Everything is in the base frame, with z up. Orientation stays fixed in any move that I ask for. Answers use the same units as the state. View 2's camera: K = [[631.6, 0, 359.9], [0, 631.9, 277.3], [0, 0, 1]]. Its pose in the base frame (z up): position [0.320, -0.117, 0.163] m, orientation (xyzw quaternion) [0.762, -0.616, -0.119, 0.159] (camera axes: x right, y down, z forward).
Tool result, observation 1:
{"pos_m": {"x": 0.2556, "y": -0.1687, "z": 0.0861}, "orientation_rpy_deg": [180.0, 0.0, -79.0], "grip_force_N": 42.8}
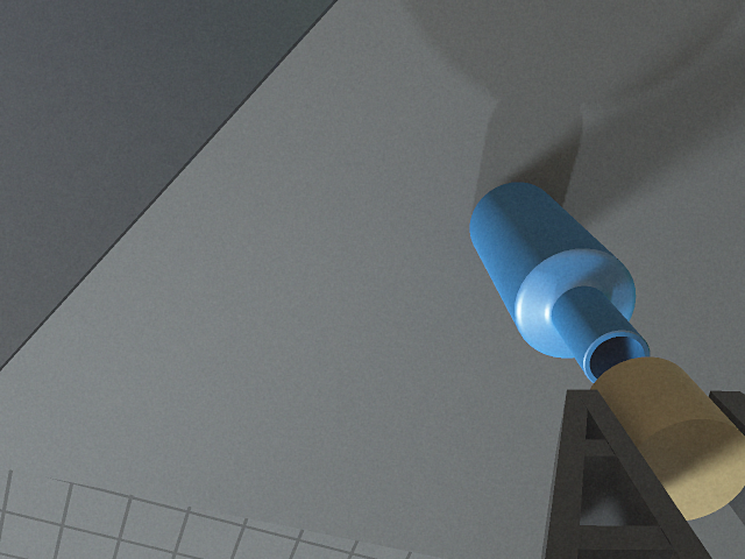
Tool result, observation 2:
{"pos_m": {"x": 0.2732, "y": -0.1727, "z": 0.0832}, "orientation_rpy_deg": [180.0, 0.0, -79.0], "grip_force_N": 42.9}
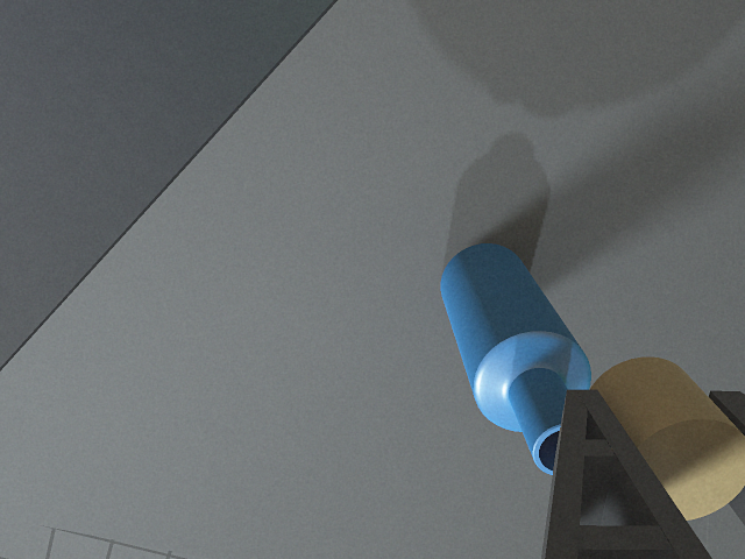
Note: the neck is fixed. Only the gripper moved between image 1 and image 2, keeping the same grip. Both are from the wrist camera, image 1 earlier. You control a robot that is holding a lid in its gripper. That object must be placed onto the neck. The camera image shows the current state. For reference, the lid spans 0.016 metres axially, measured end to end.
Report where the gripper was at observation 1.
{"x": 0.2556, "y": -0.1687, "z": 0.0861}
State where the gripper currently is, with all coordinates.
{"x": 0.2732, "y": -0.1727, "z": 0.0832}
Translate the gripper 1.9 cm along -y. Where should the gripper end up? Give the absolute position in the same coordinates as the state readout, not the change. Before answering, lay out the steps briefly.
Now at {"x": 0.2732, "y": -0.1727, "z": 0.0832}
Move by {"x": 0.0000, "y": -0.0190, "z": 0.0000}
x: 0.2732 + 0.0000 = 0.2732
y: -0.1727 - 0.0190 = -0.1917
z: 0.0832 + 0.0000 = 0.0832
Answer: {"x": 0.2732, "y": -0.1917, "z": 0.0832}
